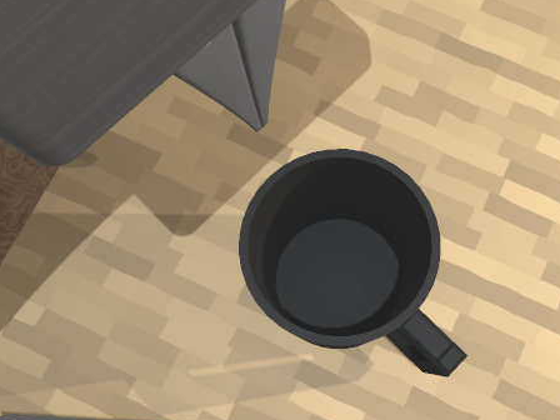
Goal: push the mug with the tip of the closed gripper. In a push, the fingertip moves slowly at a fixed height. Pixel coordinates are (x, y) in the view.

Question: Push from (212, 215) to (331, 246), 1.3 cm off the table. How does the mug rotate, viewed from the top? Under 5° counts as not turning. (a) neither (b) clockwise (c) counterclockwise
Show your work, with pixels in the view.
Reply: In the view, it goes mostly right.
The center of mass is at (347, 277). Projected to the push's height, it's at (346, 284).
The push's line passes above the center of mass.
Pushing right, above the center of mass, turns it clockwise.
Answer: b
